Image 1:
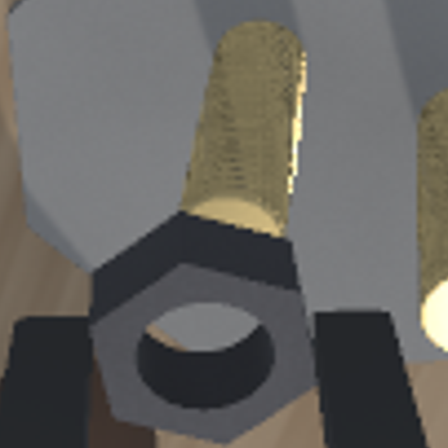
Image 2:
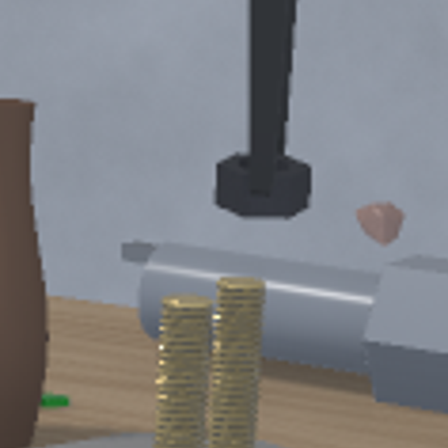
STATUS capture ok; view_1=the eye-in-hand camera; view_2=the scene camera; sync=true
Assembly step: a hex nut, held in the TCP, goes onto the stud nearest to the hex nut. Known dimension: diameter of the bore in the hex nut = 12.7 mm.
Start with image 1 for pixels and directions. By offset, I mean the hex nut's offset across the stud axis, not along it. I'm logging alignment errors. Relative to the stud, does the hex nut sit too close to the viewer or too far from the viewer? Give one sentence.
It sits too close to the viewer.
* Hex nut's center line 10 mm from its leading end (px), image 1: (205, 356)
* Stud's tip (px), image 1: (229, 241)
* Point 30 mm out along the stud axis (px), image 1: (200, 402)
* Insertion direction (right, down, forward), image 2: [-0.07, 0.99, 0.11]
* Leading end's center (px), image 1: (201, 300)
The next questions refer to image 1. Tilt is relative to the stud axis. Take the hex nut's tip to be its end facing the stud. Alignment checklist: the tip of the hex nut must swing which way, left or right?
right
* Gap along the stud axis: 17.6 mm
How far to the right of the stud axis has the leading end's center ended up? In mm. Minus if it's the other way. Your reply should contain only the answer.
-1.7
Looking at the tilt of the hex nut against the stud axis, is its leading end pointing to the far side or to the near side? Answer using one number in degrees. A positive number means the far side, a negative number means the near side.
2
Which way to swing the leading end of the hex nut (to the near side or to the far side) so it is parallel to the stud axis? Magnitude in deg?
Near side, 2 deg
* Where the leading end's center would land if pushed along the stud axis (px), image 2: (257, 281)
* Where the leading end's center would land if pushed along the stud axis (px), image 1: (218, 212)
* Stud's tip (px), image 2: (241, 280)
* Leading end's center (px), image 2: (262, 206)
